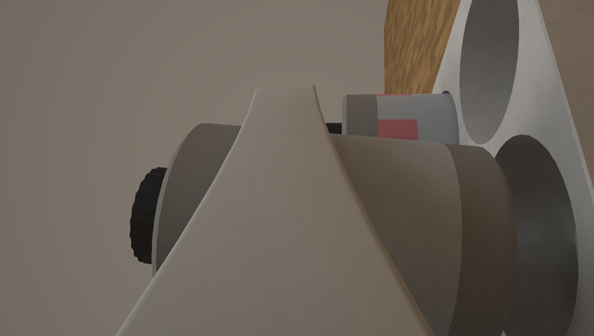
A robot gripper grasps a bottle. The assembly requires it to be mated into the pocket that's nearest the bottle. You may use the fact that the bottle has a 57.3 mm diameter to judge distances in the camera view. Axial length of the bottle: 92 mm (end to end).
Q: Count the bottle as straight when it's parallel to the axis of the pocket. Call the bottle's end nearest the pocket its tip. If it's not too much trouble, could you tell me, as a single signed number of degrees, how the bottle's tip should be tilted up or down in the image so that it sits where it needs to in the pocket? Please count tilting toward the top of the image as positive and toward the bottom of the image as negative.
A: +4.2°
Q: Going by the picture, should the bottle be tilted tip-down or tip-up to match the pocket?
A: tip-up
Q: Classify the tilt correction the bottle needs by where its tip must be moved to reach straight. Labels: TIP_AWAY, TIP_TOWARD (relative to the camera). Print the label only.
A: TIP_TOWARD
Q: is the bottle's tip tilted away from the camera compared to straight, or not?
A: yes
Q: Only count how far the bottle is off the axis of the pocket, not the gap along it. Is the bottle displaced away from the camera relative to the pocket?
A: No
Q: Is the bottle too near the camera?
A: Yes
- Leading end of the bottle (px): (473, 249)
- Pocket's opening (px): (517, 241)
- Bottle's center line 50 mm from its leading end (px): (294, 230)
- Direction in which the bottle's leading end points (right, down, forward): [0.99, 0.09, -0.10]
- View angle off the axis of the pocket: 68.6 degrees
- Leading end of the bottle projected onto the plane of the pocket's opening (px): (522, 251)
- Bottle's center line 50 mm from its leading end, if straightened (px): (294, 242)
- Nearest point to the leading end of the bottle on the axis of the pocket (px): (469, 240)
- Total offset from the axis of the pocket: 4 mm
